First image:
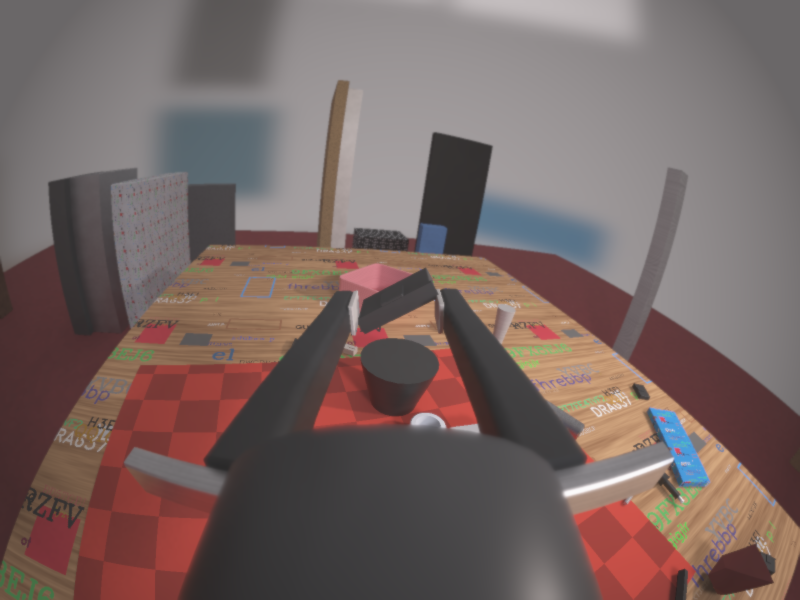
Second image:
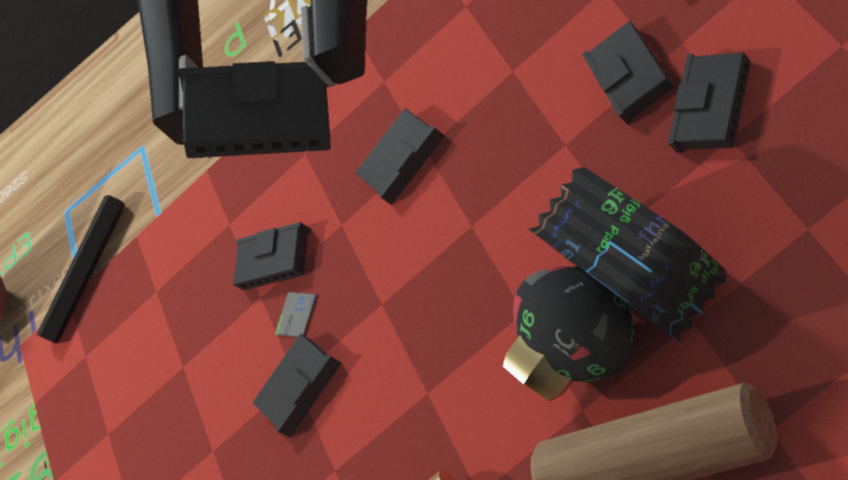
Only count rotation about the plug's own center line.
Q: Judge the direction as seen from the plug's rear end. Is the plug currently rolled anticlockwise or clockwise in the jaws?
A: Anticlockwise

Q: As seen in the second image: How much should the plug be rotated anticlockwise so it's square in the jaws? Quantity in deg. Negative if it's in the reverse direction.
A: +28
